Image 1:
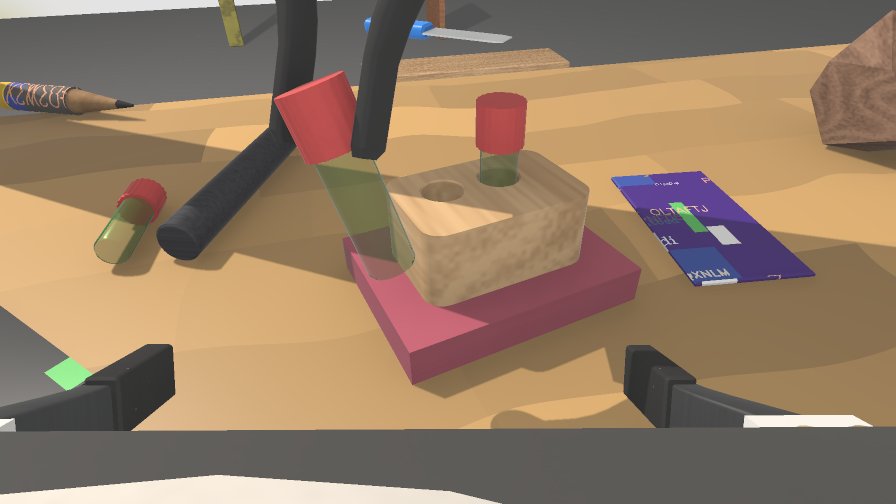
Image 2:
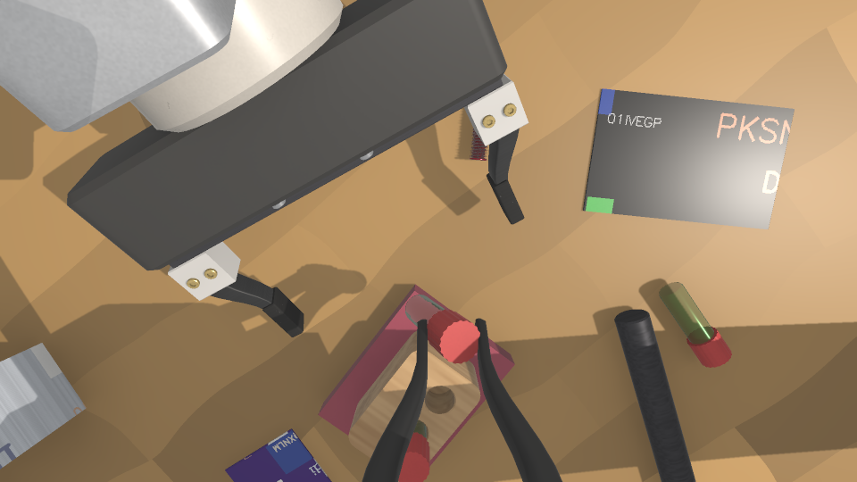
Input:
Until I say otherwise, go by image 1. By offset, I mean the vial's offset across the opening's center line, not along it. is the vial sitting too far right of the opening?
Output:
no
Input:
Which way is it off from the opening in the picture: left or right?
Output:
Left
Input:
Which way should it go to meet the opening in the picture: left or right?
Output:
Right
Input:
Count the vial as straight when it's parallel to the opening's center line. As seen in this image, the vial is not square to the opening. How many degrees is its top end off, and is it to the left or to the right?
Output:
17.9 degrees, to the left
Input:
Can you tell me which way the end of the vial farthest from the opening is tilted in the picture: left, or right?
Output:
Left
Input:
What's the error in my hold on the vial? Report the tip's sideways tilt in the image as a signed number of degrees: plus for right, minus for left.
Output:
17.9°
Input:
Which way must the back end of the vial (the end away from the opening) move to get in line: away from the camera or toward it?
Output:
Toward it
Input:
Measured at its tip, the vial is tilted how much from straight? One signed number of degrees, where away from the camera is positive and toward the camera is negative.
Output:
-9.6°
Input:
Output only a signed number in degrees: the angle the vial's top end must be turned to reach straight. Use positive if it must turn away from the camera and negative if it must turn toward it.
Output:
-9.6
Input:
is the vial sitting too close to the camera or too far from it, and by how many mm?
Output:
too close to the camera, 39.1 mm
